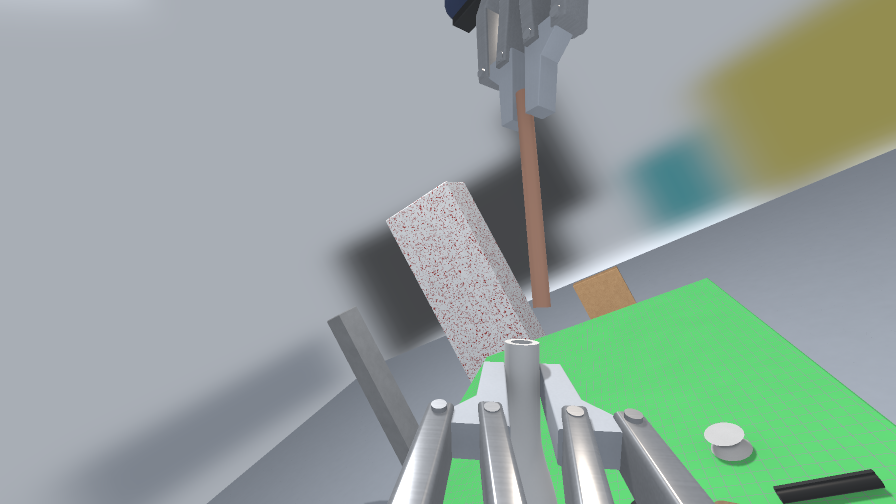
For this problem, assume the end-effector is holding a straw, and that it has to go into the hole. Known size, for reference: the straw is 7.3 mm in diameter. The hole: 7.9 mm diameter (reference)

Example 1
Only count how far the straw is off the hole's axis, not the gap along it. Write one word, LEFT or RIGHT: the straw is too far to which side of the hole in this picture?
RIGHT
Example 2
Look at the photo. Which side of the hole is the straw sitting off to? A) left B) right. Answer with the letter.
B
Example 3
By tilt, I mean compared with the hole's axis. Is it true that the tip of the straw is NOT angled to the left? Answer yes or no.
yes
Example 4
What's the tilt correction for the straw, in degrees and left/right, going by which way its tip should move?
3.8° left
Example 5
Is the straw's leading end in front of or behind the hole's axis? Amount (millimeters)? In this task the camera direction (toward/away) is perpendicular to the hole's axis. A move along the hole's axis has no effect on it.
17.4 mm behind
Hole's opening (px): (521, 341)
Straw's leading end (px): (541, 307)
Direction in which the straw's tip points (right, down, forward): [0.04, 0.99, -0.16]
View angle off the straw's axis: 89.5°
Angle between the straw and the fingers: 5.6°
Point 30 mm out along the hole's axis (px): (520, 261)
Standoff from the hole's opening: 11.5 mm
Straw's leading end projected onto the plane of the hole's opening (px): (542, 335)
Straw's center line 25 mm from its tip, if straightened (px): (541, 247)
